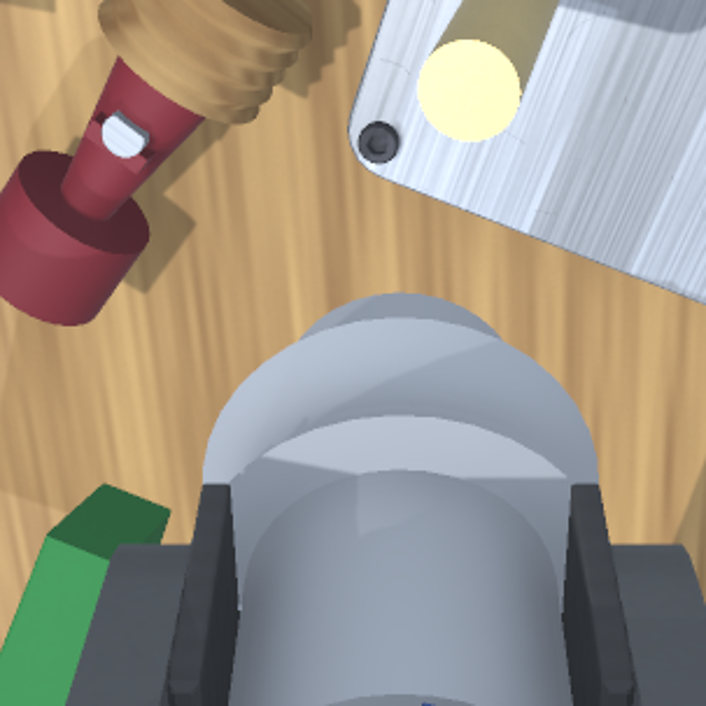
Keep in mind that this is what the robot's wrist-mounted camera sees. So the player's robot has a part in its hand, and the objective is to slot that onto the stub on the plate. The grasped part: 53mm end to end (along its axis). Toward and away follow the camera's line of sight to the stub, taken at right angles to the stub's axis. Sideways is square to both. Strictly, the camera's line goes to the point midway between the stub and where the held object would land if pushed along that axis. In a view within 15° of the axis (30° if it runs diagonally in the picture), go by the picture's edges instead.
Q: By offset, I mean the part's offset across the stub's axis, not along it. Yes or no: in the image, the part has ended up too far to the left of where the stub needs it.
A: No
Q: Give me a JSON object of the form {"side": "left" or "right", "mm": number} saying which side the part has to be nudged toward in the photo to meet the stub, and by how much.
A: {"side": "left", "mm": 5}
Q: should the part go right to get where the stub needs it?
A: no
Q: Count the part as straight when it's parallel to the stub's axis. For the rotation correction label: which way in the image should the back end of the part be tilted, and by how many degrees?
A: Left, 11°
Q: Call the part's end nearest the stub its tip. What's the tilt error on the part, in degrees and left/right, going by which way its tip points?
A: 11° left
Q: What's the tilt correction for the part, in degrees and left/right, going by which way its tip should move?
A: 11° right
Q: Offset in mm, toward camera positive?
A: -3 mm
